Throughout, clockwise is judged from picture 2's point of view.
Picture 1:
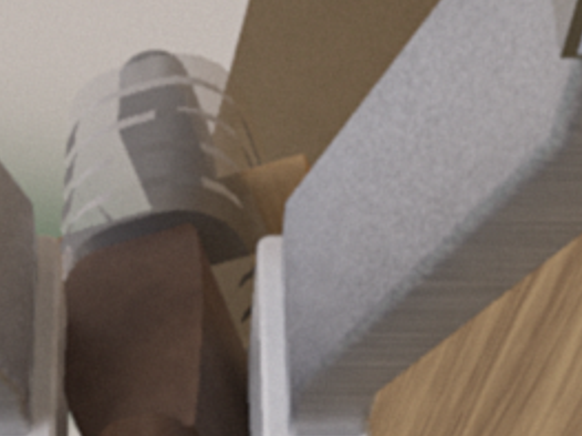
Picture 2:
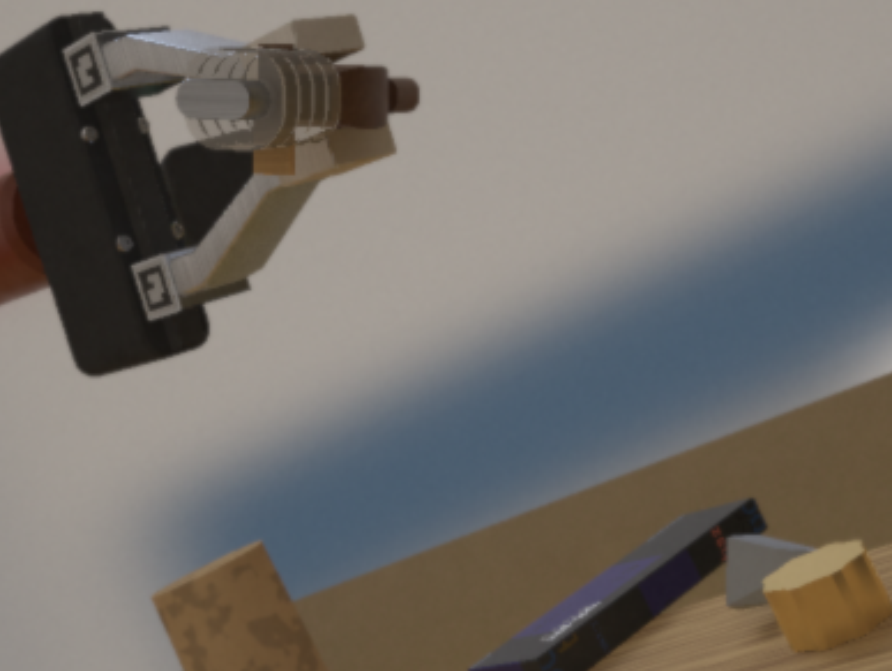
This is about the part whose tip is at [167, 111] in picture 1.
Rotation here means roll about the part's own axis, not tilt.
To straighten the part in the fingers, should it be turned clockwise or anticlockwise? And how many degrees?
anticlockwise, 19°
